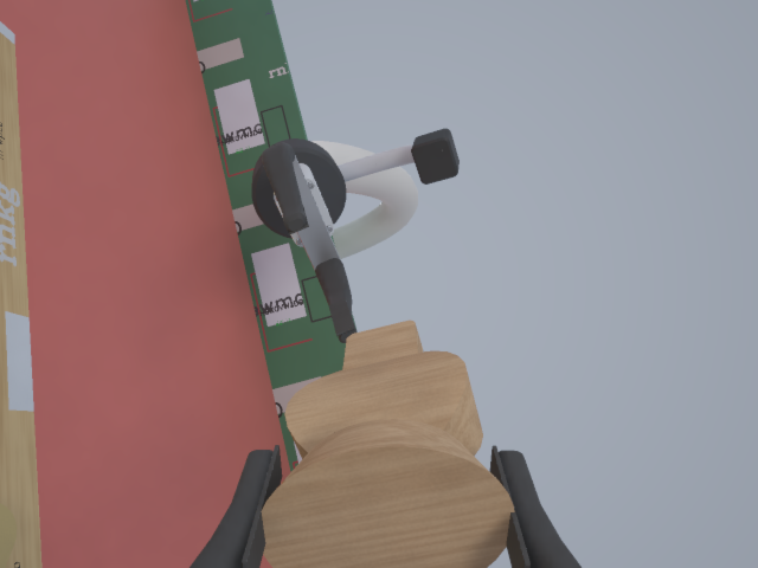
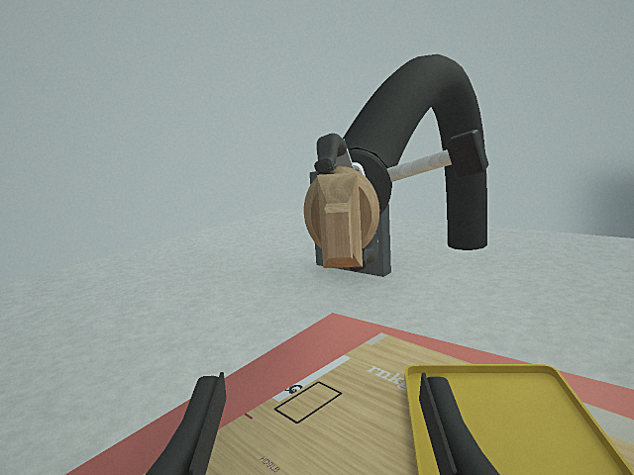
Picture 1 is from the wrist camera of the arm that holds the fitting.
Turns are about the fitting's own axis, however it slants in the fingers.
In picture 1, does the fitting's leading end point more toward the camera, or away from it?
away
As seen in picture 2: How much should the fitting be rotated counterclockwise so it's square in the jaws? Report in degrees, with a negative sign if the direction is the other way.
16
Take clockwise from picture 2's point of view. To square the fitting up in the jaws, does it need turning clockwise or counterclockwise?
counterclockwise
